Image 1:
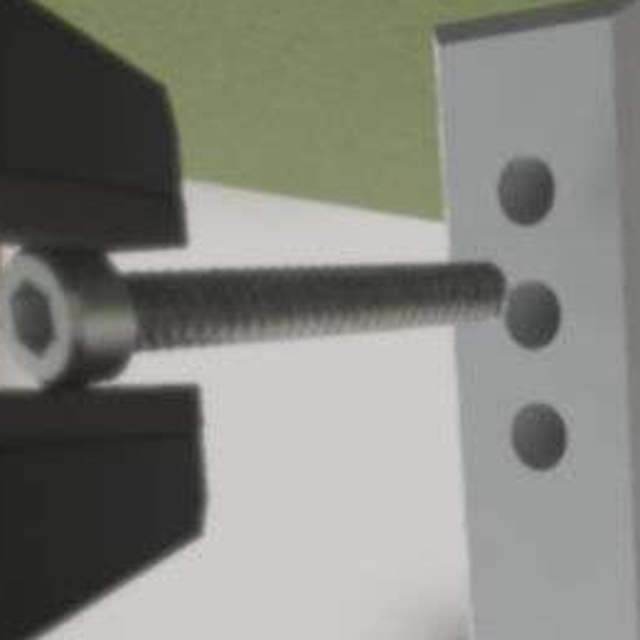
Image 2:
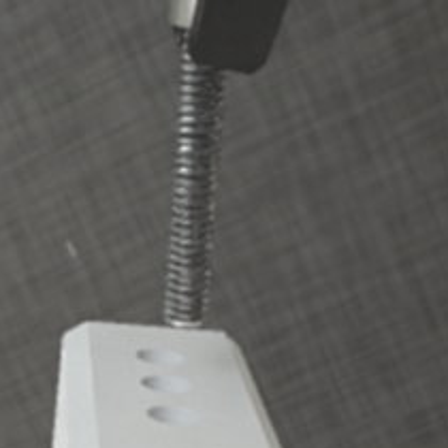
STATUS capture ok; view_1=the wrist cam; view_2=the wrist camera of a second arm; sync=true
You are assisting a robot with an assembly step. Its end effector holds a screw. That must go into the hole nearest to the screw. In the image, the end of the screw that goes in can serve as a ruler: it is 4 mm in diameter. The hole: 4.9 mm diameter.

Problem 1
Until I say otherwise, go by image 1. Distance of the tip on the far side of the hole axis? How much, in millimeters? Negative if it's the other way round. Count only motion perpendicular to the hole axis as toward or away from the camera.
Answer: -1

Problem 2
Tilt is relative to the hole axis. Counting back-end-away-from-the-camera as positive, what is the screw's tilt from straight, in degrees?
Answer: 3 degrees

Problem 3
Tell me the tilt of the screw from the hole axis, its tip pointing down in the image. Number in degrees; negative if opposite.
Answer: -5

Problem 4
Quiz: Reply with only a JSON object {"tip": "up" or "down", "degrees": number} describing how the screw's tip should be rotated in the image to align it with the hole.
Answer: {"tip": "down", "degrees": 5}
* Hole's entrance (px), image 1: (532, 314)
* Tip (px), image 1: (487, 291)
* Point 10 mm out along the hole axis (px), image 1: (429, 311)
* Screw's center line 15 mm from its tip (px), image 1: (288, 303)
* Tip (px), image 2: (185, 319)
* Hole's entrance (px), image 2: (166, 384)
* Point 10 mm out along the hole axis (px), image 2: (180, 276)
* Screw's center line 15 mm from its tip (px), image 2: (197, 152)
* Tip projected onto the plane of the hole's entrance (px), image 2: (176, 380)
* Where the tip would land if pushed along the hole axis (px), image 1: (544, 294)
